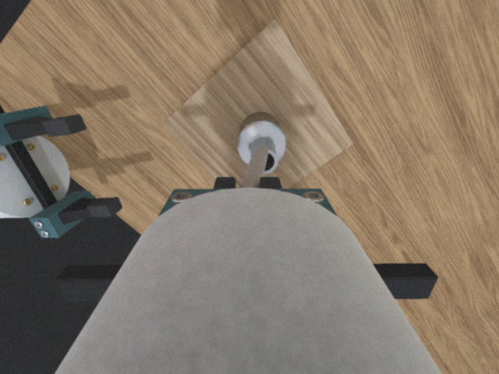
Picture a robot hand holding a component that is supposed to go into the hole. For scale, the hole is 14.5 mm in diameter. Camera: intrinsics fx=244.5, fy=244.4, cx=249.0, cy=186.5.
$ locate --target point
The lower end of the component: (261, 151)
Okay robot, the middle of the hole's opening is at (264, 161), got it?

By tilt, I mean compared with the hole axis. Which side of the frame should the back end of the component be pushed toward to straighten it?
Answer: Right
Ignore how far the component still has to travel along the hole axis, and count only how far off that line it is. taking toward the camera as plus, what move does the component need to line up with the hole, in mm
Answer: -9.4 mm
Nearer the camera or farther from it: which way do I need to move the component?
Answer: Farther from it.
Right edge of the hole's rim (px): (274, 160)
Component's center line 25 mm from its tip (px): (257, 164)
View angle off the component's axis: 20 degrees
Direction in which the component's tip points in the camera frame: [0.14, -0.45, 0.88]
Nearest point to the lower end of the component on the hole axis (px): (264, 163)
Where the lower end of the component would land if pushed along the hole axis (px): (261, 149)
